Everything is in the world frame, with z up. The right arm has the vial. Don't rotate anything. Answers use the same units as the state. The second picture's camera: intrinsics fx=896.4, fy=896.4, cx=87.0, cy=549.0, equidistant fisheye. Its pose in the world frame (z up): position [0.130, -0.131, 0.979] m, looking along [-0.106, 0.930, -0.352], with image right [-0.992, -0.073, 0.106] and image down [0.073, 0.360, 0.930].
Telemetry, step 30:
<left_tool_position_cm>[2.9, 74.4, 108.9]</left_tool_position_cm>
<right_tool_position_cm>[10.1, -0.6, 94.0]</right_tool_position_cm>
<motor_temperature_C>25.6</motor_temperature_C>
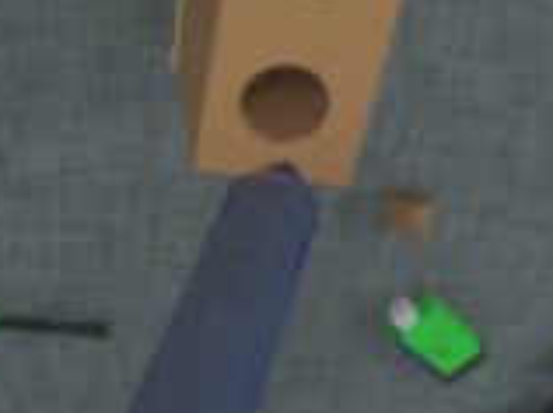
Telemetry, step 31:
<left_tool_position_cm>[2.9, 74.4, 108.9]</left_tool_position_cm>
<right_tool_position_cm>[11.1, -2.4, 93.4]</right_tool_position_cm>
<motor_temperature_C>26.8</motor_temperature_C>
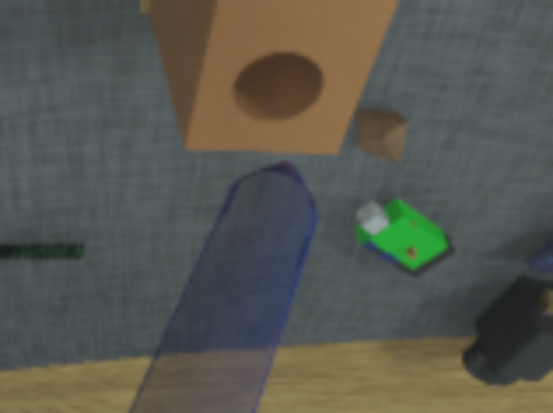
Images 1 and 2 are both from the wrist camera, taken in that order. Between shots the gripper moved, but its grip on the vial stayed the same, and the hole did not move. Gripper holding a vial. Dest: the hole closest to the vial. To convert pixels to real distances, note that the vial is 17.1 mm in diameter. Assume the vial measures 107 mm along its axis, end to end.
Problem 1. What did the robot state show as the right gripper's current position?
[11.1, -2.4, 93.4]
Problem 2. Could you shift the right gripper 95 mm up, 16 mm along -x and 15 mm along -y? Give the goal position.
[9.5, -3.9, 102.9]
